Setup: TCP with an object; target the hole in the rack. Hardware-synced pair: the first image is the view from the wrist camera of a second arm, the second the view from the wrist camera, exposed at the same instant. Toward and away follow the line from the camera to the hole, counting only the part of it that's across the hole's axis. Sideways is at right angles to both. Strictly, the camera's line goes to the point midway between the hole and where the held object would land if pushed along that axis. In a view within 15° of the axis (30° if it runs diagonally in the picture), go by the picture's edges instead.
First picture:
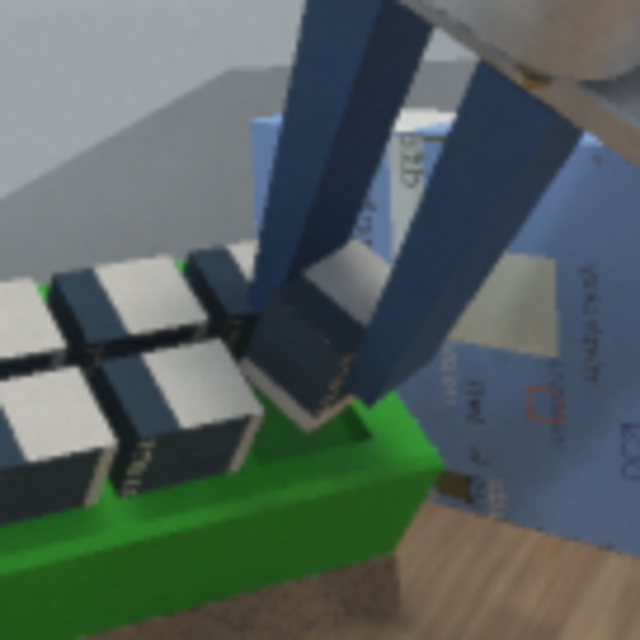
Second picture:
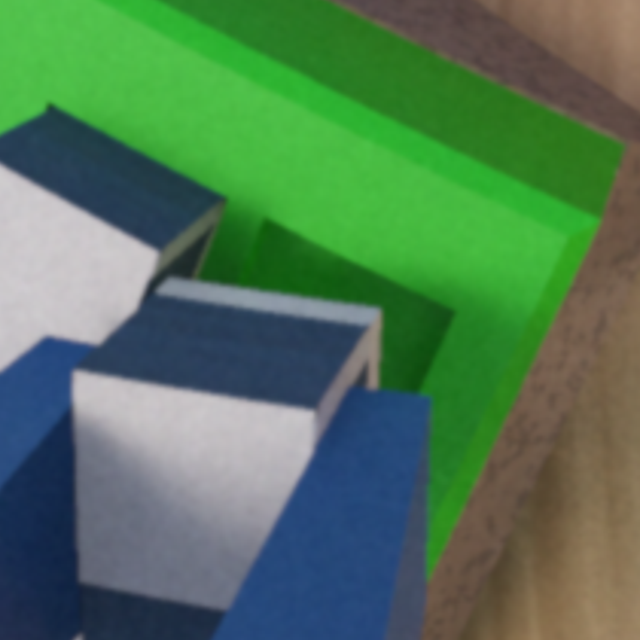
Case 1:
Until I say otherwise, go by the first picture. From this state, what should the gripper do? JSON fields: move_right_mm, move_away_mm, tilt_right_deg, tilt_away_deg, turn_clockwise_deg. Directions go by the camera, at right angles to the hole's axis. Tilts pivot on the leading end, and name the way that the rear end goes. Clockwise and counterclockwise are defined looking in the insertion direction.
{"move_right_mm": -0.2, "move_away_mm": -0.2, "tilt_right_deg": 0, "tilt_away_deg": 0, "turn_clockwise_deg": 20}

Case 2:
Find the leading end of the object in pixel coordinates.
(314, 372)

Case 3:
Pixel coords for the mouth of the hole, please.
(294, 414)

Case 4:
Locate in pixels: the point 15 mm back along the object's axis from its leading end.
(341, 315)

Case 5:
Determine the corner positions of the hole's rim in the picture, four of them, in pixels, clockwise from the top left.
(214, 389), (326, 366), (374, 438), (259, 465)

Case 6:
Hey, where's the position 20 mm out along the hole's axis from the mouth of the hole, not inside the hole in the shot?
(328, 340)

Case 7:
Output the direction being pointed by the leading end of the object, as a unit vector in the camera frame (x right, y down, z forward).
[-0.19, 0.75, 0.63]

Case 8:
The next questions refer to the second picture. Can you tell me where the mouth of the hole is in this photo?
(305, 388)

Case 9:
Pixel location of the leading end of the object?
(270, 437)

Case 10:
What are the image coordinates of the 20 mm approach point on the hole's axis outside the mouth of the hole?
(238, 484)

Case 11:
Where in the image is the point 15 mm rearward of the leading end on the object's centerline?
(214, 518)

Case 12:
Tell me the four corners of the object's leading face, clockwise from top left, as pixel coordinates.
(170, 277), (381, 308), (371, 587), (170, 553)

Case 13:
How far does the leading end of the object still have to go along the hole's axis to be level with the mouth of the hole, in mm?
11 mm

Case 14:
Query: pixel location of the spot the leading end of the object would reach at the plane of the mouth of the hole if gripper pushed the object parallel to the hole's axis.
(306, 385)

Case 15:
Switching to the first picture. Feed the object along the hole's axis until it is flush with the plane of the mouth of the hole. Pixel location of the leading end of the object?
(295, 413)
